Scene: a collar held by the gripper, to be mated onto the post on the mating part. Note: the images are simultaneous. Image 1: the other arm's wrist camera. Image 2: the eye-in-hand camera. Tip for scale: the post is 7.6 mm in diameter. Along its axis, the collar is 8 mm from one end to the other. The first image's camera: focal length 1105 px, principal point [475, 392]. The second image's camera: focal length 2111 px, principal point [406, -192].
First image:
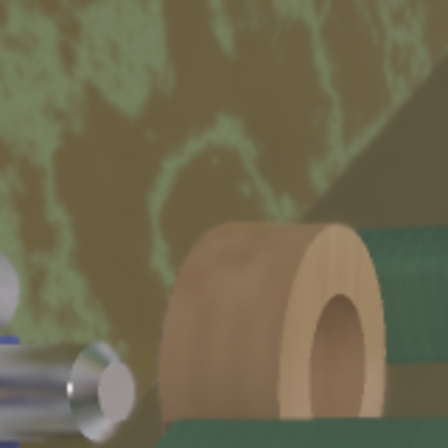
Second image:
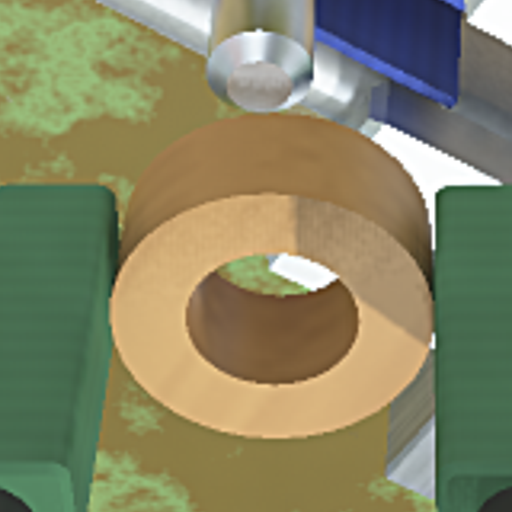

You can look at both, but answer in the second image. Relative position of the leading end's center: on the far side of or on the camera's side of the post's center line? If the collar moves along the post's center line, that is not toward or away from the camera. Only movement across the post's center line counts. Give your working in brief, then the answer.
The second image: leading end at [278, 232], post at [259, 86]
The first image: leading end at [229, 367], post at [117, 391]
Let g be the gap along the axis, d the offset away from the second image's camera, and s the offset to the right in the second image
s ≈ 1.7 mm
In the second image it looks 9.6 mm out along the axis: 0.66 g + 0.75 d - 0.01 s = 9.6
In the first image it looks 7.6 mm out along the axis: 0.82 g - 0.27 d - 0.51 s = 7.6
Solving: g = 11.3 mm, d = 2.9 mm
=> far side
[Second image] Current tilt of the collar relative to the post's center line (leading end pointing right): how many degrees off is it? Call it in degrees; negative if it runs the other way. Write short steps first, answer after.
Leading end at [278, 232]
10 mm back along its center line: [271, 339]
If it were straight, that would be at [274, 348]
The difference has a component of 4.1 px left
At about 16.03 px/mm, that's 4.1 / 16.03 = 0.3 mm
Its tail end leans asin(0.3 / 10) = 2° that way, so its leading end points right
=> +2
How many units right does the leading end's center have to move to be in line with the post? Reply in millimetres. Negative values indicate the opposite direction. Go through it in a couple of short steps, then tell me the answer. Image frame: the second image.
Leading end at [278, 232], post at [259, 86]
Gap along the axis ≈ 11.3 mm
Pushed straight on, it lands at [282, 117]
Its miss has a component of 24.4 px right
Scale that way ≈ 14.19 px/mm
Offset = 24.4 / 14.19 = 1.7 mm
=> -1.7
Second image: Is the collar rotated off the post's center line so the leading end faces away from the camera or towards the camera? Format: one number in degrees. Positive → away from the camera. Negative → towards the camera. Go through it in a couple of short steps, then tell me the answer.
Leading end at [278, 232]
10 mm back along its center line: [271, 339]
If it were straight, that would be at [274, 348]
The difference has a component of 8.2 px towards the camera
At about 11.08 px/mm, that's 8.2 / 11.08 = 0.7 mm
Its tail end leans asin(0.7 / 10) = 4° that way, so its leading end points away from the camera
=> +4
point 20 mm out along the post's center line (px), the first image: [357, 390]
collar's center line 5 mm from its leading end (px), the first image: [294, 370]
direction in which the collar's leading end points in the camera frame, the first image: [-0.97, -0.05, 0.23]
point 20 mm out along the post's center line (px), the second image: [249, 299]
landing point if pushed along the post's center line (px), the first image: [93, 368]
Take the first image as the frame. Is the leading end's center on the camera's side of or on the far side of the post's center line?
camera's side
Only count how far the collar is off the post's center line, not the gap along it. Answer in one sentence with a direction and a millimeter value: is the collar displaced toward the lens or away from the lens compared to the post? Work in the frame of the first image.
It is displaced 2.8 mm toward the lens.
